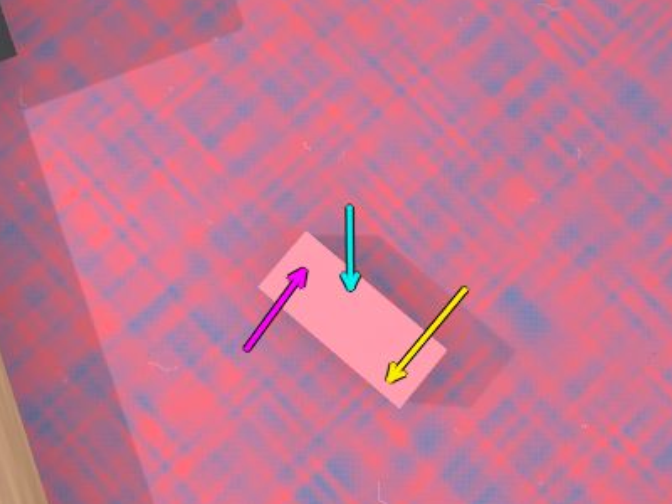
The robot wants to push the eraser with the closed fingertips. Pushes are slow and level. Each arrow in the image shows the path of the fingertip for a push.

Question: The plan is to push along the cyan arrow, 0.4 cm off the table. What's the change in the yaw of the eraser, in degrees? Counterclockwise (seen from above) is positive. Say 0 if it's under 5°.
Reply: 16
